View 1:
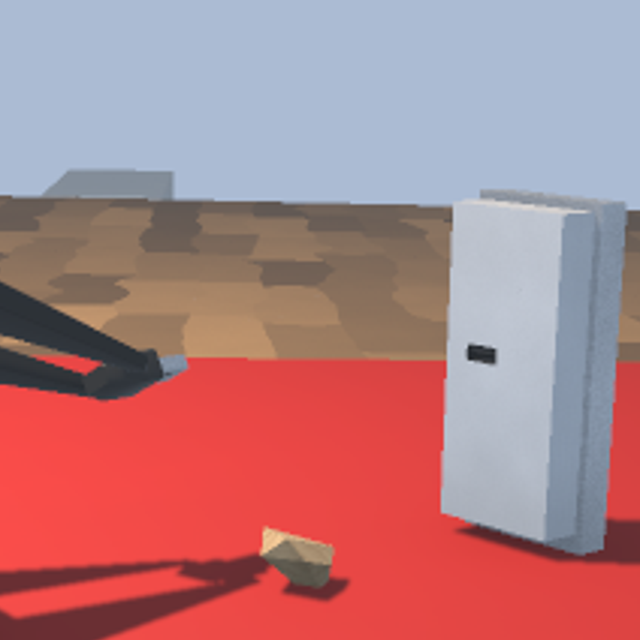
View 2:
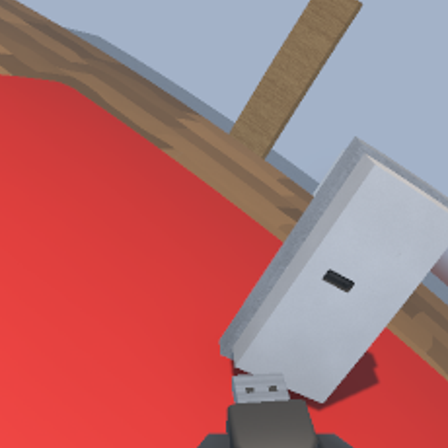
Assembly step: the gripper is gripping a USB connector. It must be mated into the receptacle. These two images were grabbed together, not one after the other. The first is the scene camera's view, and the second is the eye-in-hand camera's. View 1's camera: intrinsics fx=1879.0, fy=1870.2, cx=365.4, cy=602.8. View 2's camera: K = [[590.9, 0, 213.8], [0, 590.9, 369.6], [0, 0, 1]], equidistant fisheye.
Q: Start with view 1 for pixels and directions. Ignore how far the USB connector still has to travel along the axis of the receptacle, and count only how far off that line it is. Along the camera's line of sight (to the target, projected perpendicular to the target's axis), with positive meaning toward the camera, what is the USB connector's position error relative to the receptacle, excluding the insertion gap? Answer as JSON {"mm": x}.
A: {"mm": -44.3}
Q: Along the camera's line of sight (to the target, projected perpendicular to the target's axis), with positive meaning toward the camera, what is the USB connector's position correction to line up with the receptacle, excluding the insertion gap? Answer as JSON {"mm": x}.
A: {"mm": 44.3}
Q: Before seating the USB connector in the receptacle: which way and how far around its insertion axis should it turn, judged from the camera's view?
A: clockwise 28°
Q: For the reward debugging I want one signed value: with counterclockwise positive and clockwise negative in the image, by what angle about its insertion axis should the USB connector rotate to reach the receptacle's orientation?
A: -28°
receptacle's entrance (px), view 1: [481, 354]
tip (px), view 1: [175, 367]
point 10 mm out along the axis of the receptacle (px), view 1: [459, 357]
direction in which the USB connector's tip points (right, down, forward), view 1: [0.68, -0.20, 0.70]
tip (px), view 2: [256, 380]
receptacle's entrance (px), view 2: [338, 281]
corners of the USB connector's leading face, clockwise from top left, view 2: [232, 375], [282, 371], [280, 386], [231, 389]
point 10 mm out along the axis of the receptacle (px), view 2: [344, 294]
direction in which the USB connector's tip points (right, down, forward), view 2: [-0.10, -0.63, 0.77]
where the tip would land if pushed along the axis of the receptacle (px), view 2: [233, 234]
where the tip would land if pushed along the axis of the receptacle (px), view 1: [382, 342]
